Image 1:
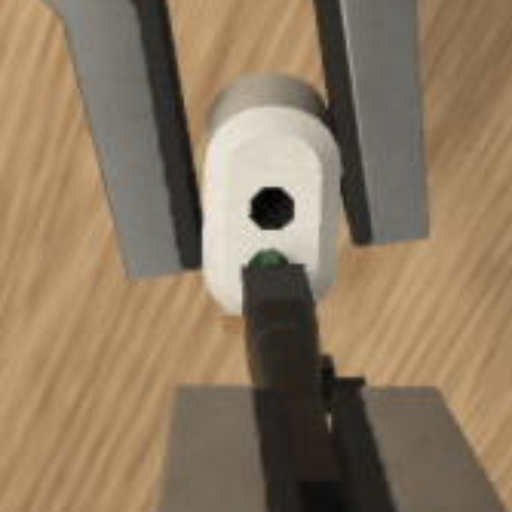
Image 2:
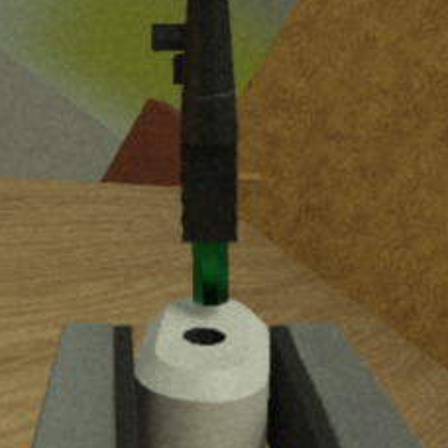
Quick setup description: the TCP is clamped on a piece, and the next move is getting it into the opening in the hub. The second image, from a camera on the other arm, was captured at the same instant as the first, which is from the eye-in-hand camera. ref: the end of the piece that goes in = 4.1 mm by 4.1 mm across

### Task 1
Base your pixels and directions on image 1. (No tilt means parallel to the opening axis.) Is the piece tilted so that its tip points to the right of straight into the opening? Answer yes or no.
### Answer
no
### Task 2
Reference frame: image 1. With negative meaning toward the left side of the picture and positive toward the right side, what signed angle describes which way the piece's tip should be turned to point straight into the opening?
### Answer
+2°
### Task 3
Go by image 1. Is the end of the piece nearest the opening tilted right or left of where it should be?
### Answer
left
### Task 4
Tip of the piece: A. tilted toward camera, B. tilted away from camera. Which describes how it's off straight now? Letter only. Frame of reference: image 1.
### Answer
B
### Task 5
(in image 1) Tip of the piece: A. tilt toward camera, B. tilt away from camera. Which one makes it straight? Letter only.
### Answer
A
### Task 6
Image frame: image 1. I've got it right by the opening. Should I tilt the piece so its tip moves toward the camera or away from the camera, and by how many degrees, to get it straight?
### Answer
Tip toward the camera, 2°
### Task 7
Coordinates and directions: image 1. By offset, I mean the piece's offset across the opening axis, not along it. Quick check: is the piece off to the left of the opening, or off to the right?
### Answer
It's off to the left.
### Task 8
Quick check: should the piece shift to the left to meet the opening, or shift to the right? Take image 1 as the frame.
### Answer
It should shift to the right.
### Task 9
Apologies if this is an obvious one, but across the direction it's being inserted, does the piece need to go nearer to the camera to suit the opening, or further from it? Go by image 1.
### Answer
nearer
